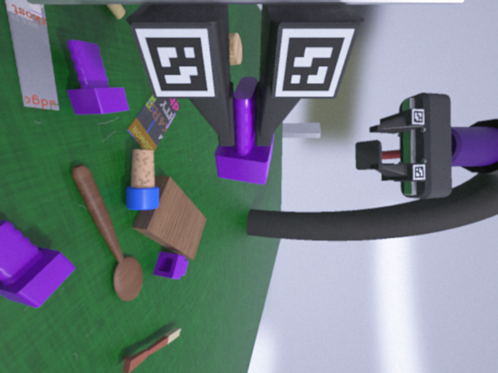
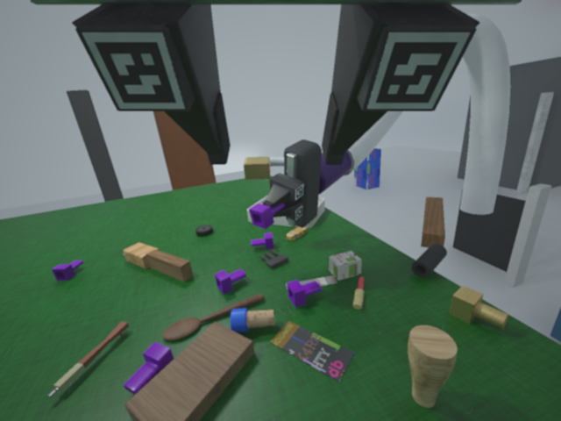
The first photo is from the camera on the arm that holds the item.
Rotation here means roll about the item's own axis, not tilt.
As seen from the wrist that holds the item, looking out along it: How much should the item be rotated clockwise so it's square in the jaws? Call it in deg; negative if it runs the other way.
-12
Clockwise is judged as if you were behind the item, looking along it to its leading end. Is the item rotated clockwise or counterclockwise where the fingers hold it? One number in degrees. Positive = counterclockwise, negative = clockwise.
-12
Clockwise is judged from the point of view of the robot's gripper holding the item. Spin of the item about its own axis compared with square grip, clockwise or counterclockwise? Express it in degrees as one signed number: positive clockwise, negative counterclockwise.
12
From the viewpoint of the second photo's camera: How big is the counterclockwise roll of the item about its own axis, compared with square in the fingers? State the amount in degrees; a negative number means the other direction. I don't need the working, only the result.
12
